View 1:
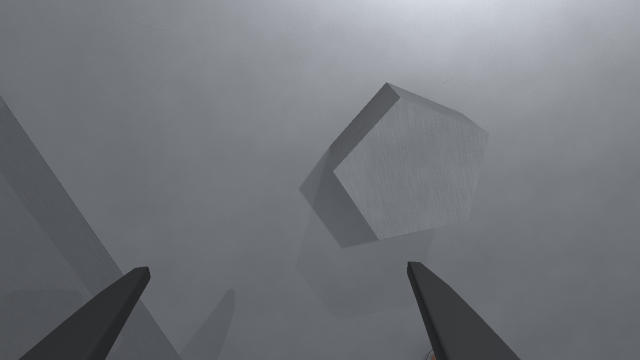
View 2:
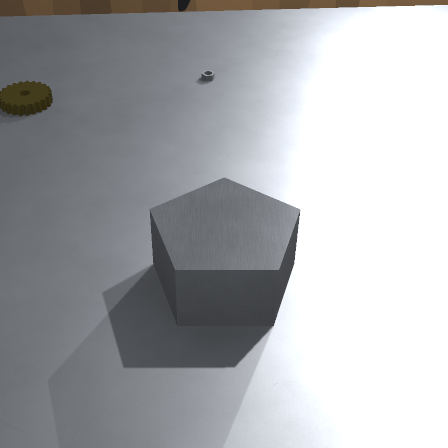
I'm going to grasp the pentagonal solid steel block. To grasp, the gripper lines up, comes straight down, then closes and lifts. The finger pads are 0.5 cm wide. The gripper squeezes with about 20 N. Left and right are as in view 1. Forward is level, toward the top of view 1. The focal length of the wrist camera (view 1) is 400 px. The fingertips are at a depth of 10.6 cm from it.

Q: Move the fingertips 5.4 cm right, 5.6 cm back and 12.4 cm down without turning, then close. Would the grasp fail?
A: Yes.

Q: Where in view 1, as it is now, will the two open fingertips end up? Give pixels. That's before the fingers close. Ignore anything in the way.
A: (331, 220) and (442, 218)

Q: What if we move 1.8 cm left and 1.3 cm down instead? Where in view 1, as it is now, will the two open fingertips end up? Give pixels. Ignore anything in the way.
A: (104, 246) and (337, 241)

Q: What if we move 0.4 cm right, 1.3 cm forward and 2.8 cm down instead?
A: (187, 184) and (403, 180)

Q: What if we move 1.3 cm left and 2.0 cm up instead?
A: (57, 330) and (368, 323)

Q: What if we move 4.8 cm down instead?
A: (197, 191) and (379, 188)

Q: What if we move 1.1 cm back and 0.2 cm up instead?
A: (154, 308) and (404, 303)

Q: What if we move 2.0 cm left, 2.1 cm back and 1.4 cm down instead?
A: (114, 300) and (329, 296)

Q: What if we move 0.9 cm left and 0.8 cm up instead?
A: (98, 293) and (376, 287)
